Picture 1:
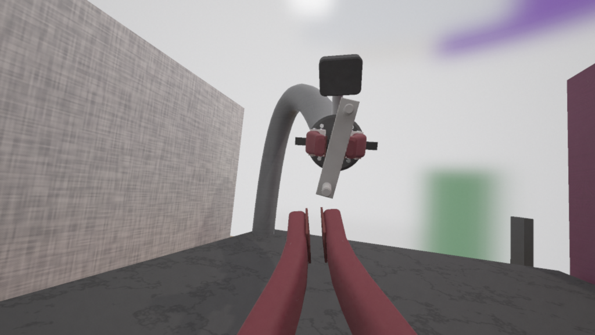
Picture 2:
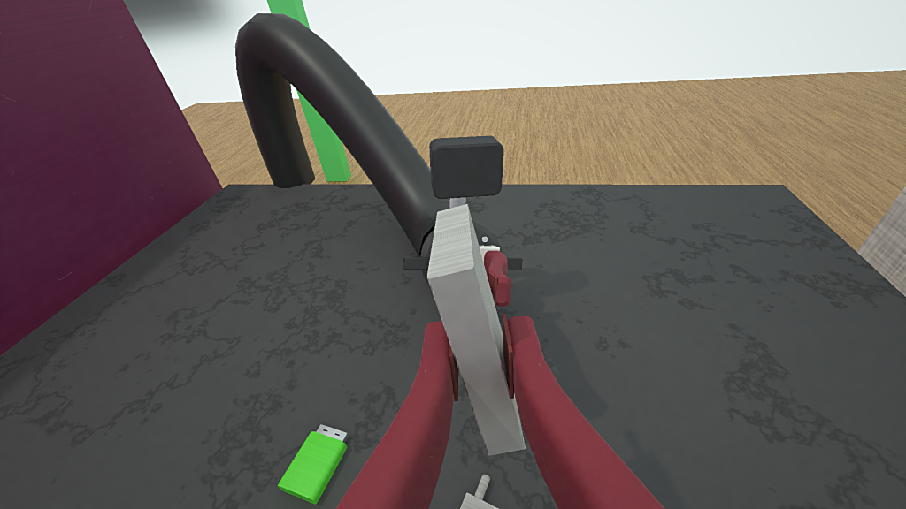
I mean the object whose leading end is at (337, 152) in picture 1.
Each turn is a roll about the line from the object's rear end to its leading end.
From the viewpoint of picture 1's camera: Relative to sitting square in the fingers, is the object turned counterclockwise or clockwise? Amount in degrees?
10 degrees clockwise
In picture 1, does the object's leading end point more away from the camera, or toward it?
Toward
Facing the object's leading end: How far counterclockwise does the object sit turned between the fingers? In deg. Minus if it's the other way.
-10
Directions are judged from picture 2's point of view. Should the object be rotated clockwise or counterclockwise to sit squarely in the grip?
Clockwise
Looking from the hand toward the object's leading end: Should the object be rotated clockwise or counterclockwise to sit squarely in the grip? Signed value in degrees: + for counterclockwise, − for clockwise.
-10
